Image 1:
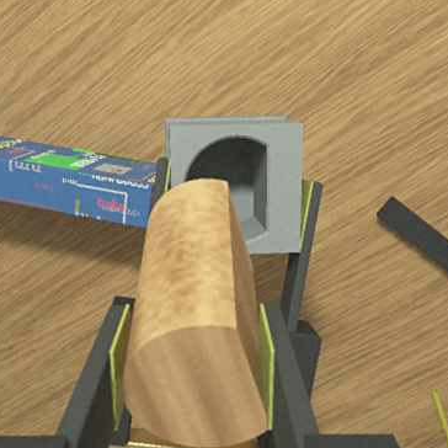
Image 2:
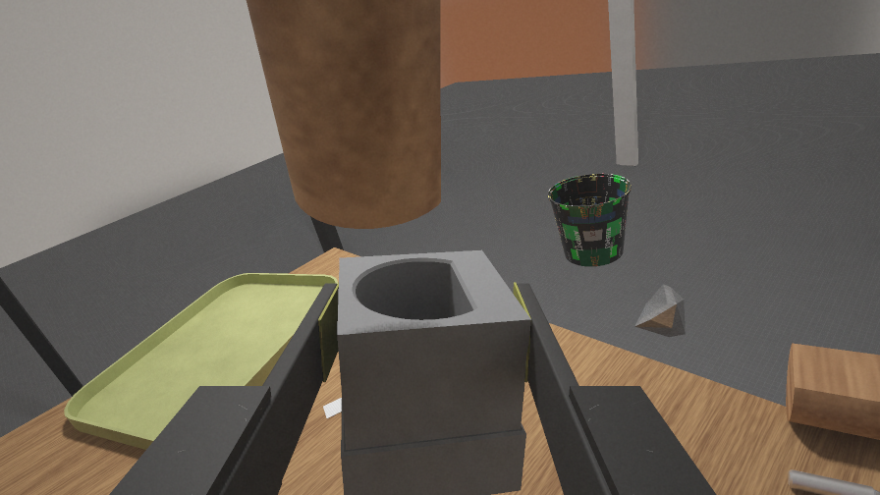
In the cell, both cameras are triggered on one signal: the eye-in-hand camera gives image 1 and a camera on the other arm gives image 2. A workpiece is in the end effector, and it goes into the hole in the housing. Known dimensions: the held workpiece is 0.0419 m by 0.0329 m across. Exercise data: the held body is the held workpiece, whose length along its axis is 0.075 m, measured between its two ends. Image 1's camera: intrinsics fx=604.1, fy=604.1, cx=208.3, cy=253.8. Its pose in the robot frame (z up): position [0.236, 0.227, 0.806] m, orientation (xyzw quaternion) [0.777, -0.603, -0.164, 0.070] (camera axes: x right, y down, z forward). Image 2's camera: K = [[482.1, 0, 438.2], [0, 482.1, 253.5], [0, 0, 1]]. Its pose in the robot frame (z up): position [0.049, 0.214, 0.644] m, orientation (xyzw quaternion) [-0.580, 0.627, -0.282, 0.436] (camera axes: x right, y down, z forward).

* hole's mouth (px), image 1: [236, 191]
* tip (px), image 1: [207, 233]
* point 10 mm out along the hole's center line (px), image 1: [240, 194]
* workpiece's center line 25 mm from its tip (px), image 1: [207, 273]
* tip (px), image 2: [373, 180]
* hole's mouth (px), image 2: [423, 284]
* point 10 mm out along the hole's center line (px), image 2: [423, 255]
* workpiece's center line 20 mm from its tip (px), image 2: [365, 110]
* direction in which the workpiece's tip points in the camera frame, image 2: [0.01, 0.75, 0.66]
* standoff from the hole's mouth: 36.4 mm
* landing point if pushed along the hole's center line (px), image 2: [377, 301]
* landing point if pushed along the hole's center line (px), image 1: [200, 214]
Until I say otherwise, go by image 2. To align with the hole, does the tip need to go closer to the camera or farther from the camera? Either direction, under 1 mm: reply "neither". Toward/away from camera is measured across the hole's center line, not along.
farther
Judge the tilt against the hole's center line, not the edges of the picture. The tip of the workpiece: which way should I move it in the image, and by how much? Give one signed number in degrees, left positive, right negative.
3°
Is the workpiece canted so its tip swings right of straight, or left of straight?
Right
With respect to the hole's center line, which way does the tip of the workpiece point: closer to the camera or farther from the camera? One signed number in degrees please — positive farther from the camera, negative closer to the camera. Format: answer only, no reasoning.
19
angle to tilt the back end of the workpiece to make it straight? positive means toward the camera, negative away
-19°
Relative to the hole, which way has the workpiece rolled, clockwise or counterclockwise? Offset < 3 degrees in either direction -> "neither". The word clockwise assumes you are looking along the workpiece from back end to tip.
counterclockwise
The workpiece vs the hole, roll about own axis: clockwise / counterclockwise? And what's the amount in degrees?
16 degrees counterclockwise
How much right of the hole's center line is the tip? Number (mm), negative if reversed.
-14.0
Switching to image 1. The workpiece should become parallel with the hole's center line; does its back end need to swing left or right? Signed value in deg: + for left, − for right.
-4
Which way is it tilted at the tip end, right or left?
right
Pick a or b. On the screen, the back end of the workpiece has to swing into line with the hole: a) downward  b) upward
b
